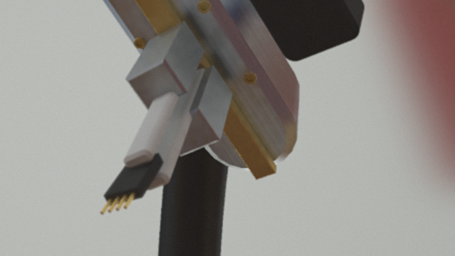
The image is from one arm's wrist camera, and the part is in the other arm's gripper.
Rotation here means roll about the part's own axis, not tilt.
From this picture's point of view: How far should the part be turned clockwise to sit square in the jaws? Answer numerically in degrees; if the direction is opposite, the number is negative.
-5

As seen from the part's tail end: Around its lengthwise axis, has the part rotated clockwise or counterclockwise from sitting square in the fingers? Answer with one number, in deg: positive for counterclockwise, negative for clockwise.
5

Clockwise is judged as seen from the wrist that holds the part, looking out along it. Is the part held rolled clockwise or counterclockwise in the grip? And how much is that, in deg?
Counterclockwise, 5°
